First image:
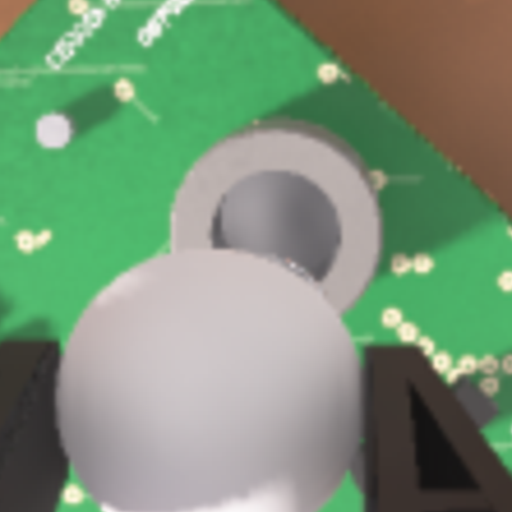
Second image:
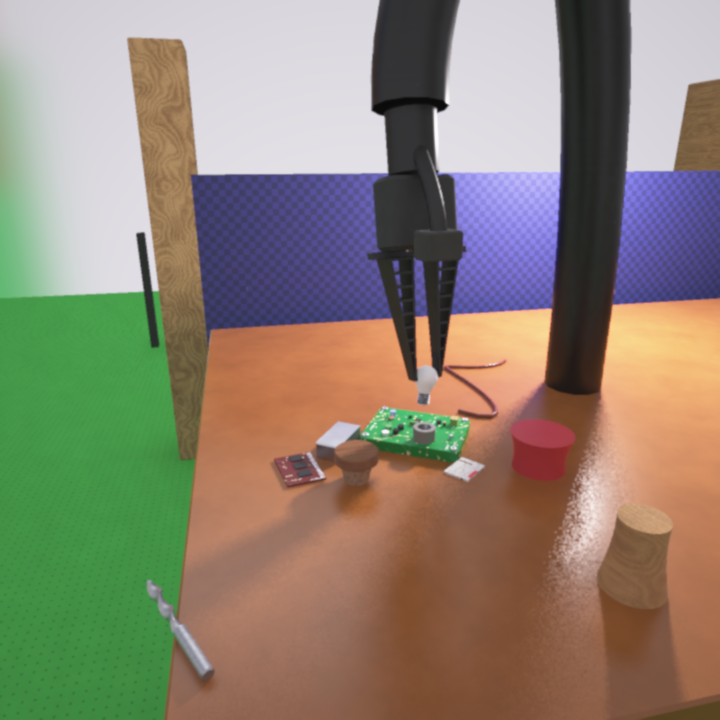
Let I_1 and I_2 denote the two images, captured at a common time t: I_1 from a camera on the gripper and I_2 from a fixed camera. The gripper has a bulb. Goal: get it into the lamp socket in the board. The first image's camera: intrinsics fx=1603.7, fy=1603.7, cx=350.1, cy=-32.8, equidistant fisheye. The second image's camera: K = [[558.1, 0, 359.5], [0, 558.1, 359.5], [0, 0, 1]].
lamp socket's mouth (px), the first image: (275,234)
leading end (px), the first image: (265,319)
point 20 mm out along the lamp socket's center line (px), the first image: (264,268)
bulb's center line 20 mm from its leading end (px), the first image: (224,380)
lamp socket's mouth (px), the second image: (424,426)
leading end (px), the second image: (423,403)
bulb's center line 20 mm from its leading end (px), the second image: (425,383)
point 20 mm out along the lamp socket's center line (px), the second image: (425,407)
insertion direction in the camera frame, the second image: [0.00, 0.94, 0.33]
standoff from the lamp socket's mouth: 22.9 mm
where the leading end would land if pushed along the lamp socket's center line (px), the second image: (422,425)
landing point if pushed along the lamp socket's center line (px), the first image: (278,274)
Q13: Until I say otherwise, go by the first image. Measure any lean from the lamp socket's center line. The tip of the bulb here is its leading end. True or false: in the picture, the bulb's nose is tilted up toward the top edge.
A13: True
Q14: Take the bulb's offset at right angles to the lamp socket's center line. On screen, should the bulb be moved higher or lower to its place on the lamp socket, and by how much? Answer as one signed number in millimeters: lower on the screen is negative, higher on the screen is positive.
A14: +4.0 mm
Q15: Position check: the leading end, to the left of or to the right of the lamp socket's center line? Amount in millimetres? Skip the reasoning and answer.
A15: 0.2 mm right
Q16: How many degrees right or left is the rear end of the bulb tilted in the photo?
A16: 5.6° left.
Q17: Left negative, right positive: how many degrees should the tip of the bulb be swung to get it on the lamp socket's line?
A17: -5.6°
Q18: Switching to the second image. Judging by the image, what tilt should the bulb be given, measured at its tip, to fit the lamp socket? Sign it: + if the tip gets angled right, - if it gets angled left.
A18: 3.9°
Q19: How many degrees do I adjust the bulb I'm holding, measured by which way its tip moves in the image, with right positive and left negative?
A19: 3.9°
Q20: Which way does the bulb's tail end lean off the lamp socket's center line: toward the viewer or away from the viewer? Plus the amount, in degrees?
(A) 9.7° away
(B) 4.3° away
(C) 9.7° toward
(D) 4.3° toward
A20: B
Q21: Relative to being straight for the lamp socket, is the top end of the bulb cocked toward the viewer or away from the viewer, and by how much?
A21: Away from the viewer, 4.3°
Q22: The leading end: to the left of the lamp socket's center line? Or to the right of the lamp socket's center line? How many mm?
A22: 2.2 mm left
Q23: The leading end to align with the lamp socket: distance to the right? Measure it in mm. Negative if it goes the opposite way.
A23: 2.2
